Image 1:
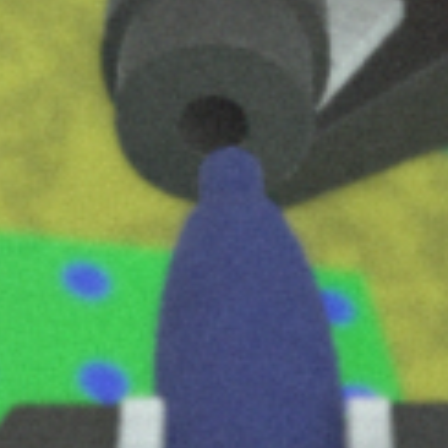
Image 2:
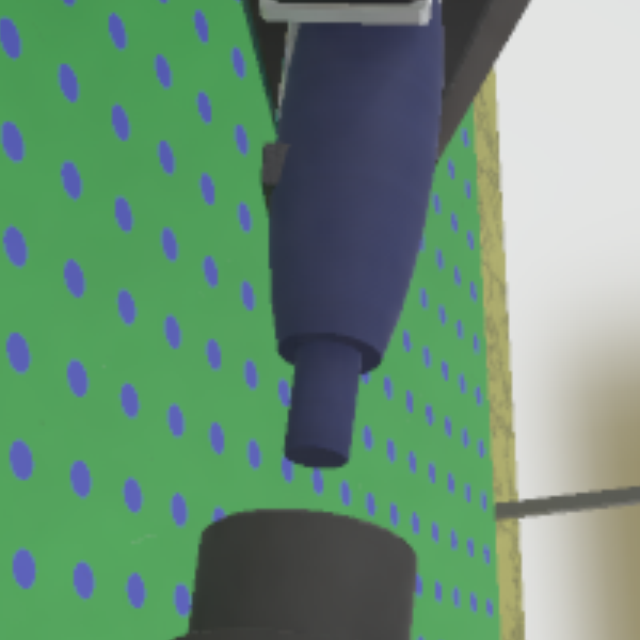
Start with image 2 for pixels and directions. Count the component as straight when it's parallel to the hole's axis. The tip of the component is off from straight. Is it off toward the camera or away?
away

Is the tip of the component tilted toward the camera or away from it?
away

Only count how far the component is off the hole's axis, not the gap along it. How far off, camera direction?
1.2 mm too close to the camera.

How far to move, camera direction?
1.2 mm away from the camera.
